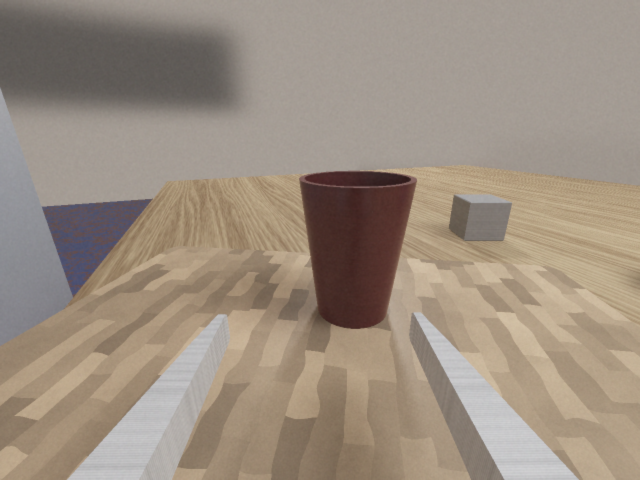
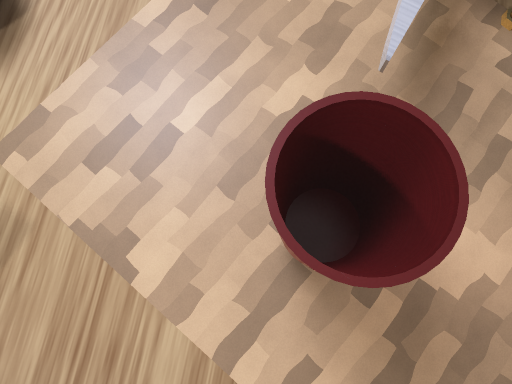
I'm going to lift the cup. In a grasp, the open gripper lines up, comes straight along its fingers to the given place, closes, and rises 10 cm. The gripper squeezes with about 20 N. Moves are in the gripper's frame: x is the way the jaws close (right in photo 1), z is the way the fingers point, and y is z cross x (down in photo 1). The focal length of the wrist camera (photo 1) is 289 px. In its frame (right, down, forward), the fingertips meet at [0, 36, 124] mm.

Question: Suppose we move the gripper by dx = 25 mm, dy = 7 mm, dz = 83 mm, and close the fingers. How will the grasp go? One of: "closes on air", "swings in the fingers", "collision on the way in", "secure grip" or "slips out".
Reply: secure grip
